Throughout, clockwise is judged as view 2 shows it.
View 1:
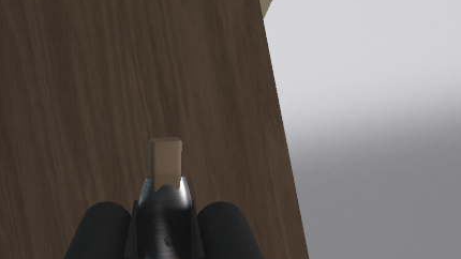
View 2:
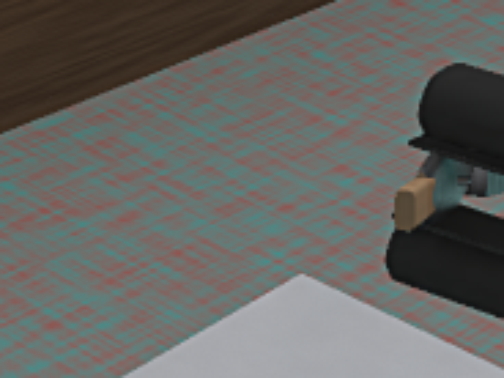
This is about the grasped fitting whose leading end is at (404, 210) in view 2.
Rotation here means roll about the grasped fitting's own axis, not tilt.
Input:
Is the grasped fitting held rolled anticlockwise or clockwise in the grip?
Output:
Anticlockwise
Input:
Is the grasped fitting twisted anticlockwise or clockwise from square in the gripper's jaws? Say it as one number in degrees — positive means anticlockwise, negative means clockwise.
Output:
+11
